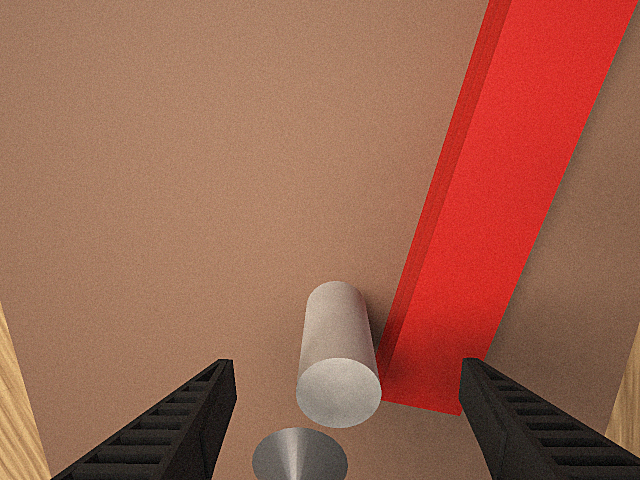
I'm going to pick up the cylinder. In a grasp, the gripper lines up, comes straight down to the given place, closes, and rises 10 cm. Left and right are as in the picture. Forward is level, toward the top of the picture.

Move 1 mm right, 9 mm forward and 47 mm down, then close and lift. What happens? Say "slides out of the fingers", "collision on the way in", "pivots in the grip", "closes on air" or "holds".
closes on air

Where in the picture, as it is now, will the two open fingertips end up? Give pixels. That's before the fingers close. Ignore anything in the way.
(263, 289) and (430, 287)
